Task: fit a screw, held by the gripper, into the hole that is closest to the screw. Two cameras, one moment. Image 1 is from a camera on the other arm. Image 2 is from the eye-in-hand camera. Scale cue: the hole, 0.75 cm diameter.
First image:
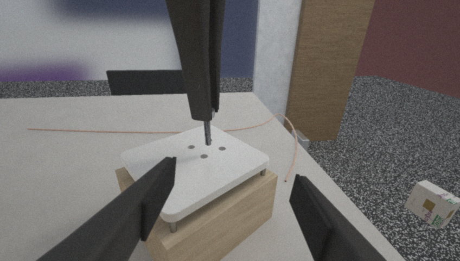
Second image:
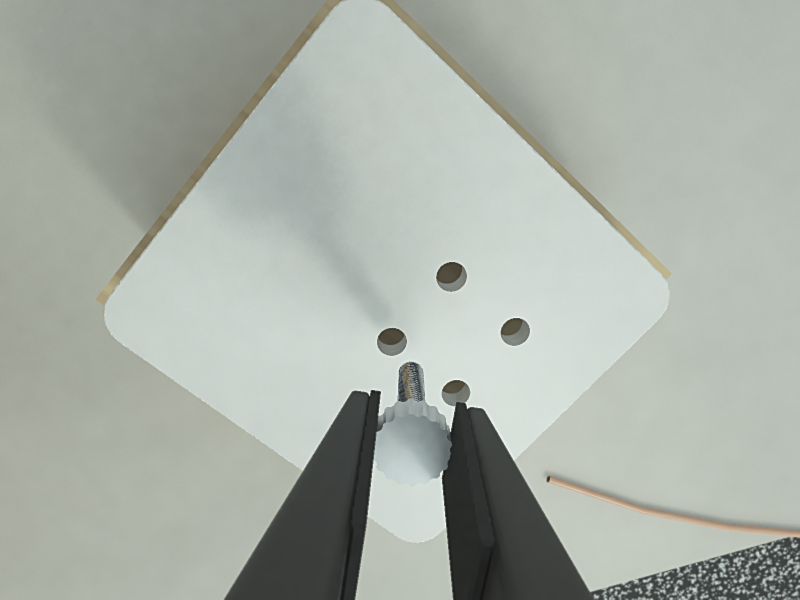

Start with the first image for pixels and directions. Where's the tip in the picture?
[208, 144]

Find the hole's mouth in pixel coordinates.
[204, 156]

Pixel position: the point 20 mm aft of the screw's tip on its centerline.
[207, 125]

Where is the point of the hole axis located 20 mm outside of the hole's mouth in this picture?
[203, 137]

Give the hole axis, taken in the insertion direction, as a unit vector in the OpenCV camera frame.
[-0.02, 0.90, 0.44]

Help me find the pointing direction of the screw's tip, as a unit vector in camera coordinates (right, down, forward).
[0.00, 0.86, 0.50]

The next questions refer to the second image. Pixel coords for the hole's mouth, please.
[391, 341]

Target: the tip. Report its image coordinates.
[411, 372]

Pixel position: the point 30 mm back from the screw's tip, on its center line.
[411, 437]

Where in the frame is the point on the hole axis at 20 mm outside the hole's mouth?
[395, 374]

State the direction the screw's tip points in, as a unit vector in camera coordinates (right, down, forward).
[0.02, -0.28, 0.96]

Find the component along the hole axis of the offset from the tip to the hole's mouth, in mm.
11.2 mm

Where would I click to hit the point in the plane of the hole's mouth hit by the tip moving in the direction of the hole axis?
[407, 354]

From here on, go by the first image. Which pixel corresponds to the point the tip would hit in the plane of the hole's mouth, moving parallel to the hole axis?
[208, 154]

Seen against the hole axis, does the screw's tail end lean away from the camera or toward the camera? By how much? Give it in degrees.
Toward, 3.8°

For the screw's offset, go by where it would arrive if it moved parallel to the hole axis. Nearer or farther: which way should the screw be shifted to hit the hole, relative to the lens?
Nearer

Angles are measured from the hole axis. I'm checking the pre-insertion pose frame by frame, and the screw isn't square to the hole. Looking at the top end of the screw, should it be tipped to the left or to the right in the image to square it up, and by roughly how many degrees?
To the right, about 1.6°

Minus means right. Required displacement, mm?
4.3 mm

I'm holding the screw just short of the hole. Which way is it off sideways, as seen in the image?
Right.
